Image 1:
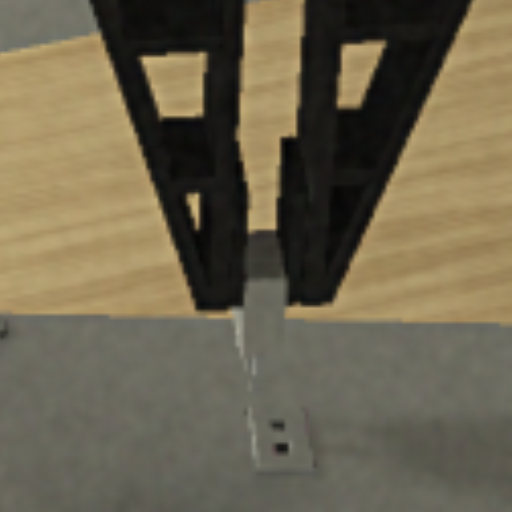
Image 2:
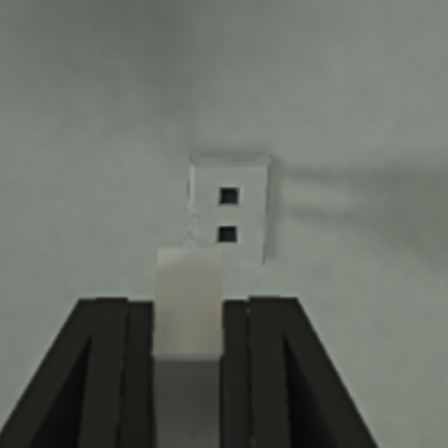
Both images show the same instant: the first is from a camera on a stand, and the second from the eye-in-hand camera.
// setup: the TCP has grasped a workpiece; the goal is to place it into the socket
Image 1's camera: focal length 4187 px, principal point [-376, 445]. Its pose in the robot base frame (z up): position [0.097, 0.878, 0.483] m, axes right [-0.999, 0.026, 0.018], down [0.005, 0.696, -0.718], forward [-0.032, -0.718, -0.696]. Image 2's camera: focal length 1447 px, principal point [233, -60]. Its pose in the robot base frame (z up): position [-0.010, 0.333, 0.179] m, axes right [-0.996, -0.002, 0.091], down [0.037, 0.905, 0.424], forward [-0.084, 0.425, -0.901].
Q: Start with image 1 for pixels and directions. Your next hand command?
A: Tilt the workpiece's rear end 5 degrees to the right, pivoting on its tip. Shift the workpiece 5 mm to the right and 3 mm nearer to the camera. Then push it straight in.

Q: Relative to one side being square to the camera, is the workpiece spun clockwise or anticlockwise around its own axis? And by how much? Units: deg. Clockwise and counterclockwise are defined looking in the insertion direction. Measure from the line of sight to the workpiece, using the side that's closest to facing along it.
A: Unclear from this view: probably between 11 degrees clockwise and 21 degrees anticlockwise. I'd look again from closer, or from another side.
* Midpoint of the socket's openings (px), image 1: [281, 435]
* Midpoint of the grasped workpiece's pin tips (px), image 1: [253, 380]
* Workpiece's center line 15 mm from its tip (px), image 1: [258, 306]
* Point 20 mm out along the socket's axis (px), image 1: [298, 338]
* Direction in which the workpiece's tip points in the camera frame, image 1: [0.06, 0.72, 0.69]
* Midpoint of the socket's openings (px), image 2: [229, 216]
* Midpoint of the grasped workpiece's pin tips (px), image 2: [191, 233]
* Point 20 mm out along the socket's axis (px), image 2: [247, 338]
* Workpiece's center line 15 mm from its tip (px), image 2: [189, 329]
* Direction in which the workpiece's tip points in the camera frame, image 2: [-0.01, -0.42, 0.91]
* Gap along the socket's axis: 8 mm
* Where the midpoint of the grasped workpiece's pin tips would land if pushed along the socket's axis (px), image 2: [187, 190]
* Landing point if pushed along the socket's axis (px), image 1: [247, 418]
